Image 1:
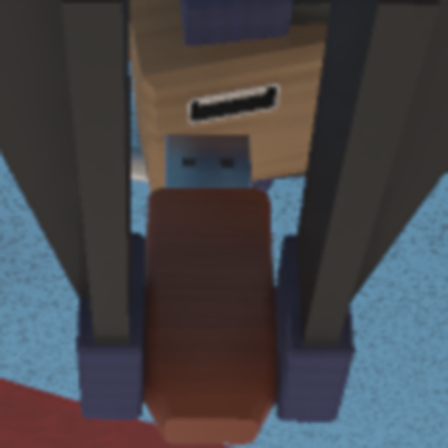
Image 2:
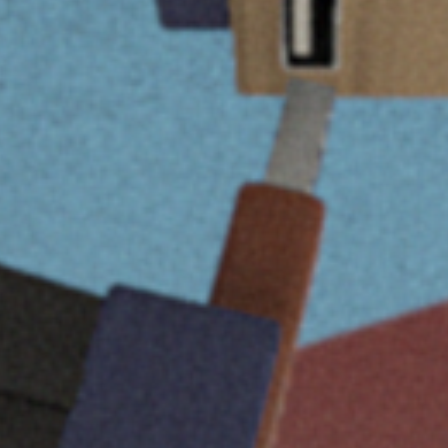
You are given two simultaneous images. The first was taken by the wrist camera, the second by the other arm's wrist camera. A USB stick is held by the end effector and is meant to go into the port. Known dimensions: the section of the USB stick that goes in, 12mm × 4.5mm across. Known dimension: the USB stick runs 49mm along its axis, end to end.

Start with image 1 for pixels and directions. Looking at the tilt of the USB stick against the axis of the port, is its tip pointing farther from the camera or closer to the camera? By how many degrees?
14.3° farther
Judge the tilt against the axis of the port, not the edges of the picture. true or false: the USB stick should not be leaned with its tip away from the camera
true
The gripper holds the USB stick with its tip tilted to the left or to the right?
The tip is tilted to the right.
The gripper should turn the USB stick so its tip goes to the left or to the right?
So the tip goes to the left.
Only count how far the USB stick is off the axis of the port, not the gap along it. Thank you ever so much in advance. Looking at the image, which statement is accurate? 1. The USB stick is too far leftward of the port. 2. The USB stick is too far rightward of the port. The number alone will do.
1
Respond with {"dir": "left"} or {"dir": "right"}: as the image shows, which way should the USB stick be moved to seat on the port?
{"dir": "right"}
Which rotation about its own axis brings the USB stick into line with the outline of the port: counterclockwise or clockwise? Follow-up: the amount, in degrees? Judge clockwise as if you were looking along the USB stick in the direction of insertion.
3.9° counterclockwise
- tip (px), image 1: (207, 145)
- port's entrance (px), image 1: (233, 104)
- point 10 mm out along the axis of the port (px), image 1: (246, 163)
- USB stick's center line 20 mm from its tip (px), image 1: (208, 252)
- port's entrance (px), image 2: (310, 28)
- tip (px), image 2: (310, 107)
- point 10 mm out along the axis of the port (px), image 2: (310, 111)
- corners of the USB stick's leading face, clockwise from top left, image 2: (290, 74), (336, 85), (328, 137), (286, 127)
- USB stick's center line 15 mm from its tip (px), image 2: (274, 246)
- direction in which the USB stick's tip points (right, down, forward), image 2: [0.22, -0.89, 0.39]
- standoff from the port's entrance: 5.9 mm
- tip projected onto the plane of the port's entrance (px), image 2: (310, 60)
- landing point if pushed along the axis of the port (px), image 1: (199, 110)
